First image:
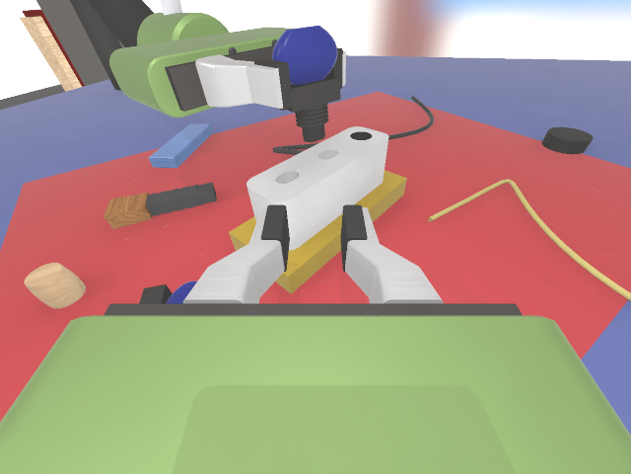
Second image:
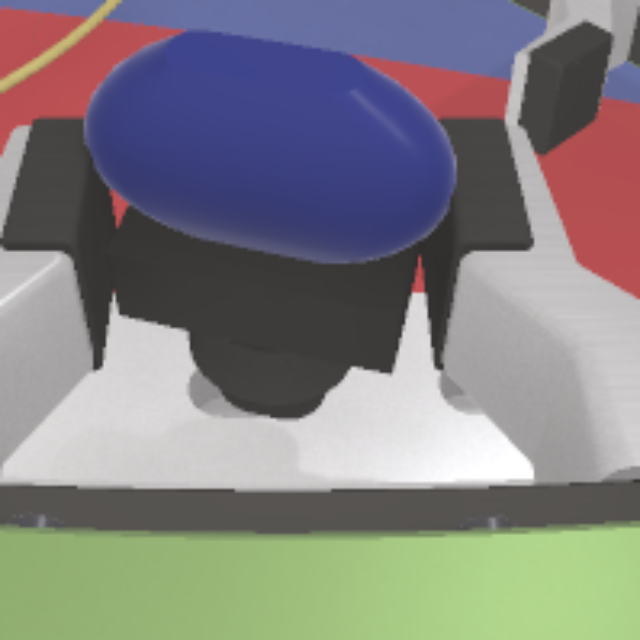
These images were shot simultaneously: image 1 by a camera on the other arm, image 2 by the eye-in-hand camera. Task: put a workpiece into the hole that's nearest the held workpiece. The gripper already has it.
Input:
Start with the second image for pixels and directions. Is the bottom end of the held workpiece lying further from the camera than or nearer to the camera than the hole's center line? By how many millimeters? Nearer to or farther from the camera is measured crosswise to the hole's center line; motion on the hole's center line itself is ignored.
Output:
Nearer, 8 mm
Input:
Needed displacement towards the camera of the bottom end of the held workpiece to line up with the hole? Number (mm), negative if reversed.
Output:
-8
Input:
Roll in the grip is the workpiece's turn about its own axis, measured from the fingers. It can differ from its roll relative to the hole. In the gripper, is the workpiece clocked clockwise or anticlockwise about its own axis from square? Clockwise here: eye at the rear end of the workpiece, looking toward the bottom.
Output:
Clockwise
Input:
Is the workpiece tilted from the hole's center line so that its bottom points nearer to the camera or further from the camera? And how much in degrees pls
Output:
Further, 4°
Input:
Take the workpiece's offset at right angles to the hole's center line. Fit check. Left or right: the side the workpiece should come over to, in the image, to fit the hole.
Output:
Left
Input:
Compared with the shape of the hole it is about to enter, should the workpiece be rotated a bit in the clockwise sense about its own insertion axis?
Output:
No
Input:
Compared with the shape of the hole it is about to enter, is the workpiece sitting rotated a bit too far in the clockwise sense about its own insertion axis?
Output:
Yes
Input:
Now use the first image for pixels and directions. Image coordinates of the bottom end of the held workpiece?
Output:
x=314, y=138
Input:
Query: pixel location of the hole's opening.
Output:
x=328, y=154
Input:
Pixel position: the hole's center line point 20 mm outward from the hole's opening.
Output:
x=327, y=124
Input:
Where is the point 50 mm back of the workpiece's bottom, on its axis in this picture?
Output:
x=305, y=46
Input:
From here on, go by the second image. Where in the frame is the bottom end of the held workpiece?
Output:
x=272, y=385
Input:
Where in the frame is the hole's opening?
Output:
x=240, y=387
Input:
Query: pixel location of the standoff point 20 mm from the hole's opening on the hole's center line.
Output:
x=235, y=301
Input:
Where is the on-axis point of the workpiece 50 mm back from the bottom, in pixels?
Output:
x=265, y=123
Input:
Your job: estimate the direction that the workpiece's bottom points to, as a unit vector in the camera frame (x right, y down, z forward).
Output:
[0.01, 0.65, 0.76]
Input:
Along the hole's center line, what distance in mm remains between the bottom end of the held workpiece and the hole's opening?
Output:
11 mm
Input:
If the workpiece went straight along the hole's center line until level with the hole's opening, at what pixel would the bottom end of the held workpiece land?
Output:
x=273, y=428
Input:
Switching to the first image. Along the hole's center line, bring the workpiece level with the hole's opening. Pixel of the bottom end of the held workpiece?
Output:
x=315, y=153
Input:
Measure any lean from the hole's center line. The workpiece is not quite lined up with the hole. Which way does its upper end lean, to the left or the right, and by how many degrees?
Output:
To the left, 3°
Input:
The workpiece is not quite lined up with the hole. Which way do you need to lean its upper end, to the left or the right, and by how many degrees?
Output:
To the right, 3°
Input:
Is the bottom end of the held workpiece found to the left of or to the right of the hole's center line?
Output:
Left
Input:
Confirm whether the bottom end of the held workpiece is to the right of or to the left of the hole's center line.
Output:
Left
